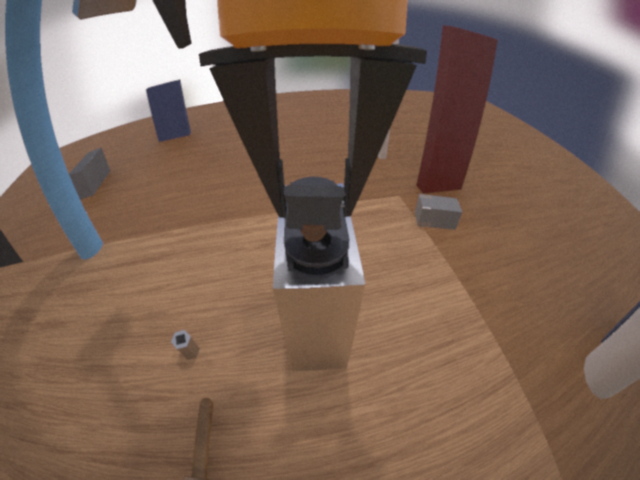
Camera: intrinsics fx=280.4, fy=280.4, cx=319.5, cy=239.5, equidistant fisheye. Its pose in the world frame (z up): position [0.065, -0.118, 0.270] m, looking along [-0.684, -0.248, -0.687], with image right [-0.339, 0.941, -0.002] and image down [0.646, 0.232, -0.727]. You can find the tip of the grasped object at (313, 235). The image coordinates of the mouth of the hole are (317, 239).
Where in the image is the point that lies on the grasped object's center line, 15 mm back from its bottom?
(313, 213)
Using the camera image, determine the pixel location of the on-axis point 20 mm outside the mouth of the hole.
(317, 209)
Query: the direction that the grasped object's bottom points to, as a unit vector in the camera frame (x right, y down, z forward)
[-0.03, 0.73, 0.68]
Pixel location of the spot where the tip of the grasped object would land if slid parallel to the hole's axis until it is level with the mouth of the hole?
(313, 236)
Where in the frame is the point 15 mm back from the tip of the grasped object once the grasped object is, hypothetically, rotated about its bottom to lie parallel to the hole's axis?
(312, 213)
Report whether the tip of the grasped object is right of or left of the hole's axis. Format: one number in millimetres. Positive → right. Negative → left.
-2.1
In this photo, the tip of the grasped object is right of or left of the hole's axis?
Left
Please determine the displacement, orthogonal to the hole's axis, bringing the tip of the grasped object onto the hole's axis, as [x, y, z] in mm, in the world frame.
[1.0, 2.6, 0.0]
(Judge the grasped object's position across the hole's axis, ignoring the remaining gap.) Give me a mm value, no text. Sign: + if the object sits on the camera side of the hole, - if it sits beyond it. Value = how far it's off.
-1.9
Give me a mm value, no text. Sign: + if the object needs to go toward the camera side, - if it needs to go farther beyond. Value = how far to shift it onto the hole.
1.9
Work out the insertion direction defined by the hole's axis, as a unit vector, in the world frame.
[0.00, 0.00, -1.00]
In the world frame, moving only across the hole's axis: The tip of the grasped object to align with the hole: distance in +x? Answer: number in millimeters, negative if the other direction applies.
1.0
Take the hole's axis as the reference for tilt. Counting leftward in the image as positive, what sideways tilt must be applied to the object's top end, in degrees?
2°
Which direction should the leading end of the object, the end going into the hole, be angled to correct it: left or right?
right
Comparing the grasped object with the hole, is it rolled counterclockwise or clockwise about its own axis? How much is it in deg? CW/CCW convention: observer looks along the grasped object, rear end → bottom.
Clockwise, 3°
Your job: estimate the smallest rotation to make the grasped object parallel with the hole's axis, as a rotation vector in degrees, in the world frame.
[2, 1, 0]
